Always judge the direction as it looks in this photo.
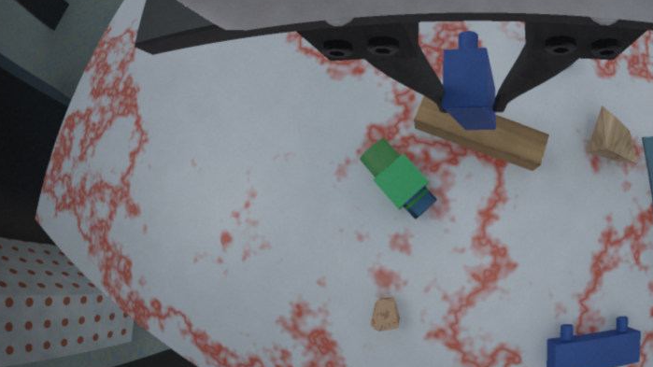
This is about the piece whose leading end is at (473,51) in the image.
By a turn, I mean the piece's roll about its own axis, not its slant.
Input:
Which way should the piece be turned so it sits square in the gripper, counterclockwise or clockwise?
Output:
clockwise
